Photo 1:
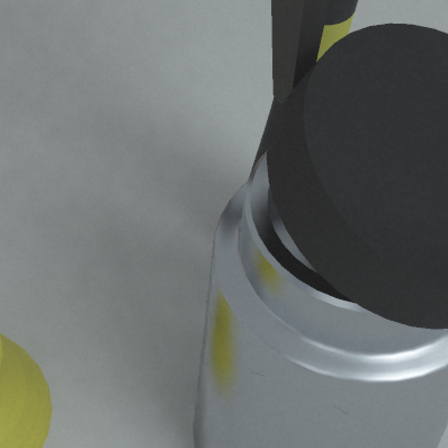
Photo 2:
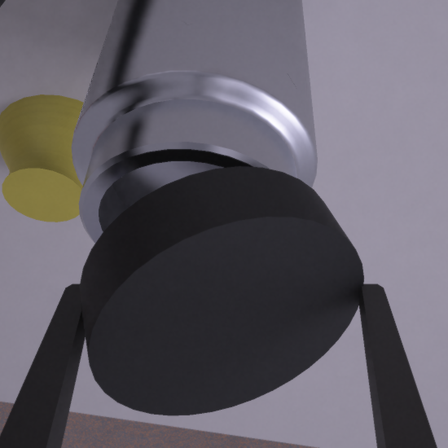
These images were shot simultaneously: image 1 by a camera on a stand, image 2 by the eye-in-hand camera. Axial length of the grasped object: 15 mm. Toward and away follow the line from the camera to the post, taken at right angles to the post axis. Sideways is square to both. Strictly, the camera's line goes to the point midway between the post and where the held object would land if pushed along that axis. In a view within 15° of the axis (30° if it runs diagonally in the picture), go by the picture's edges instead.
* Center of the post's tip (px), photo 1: (370, 206)
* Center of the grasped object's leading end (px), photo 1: (400, 191)
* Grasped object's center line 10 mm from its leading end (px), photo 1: (430, 165)
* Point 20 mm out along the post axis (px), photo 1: (389, 137)
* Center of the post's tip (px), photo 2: (189, 224)
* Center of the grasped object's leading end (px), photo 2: (214, 271)
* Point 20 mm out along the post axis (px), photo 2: (180, 305)
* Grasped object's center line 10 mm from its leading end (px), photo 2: (228, 308)
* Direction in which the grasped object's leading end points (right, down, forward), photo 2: [-0.34, -0.56, 0.75]
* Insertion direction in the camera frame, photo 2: [0.00, -0.70, 0.71]
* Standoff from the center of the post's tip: 11.2 mm
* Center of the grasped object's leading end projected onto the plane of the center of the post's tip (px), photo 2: (217, 228)
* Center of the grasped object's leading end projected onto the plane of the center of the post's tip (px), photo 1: (389, 228)
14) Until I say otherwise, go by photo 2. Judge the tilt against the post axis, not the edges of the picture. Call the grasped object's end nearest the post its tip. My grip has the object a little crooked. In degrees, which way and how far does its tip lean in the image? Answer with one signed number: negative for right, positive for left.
19°
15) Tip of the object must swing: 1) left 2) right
2
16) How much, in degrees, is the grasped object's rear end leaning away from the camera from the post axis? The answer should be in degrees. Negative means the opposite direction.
-10
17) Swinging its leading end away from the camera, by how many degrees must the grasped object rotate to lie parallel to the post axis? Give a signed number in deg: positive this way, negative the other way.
-10
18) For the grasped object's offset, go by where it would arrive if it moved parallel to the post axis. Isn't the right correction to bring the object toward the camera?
Yes
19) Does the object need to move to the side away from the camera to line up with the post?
No
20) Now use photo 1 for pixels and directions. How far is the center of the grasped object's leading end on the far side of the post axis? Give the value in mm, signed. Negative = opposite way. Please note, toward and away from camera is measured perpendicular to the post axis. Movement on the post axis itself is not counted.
-4.0
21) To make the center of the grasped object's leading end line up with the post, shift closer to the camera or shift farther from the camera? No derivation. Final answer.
Farther
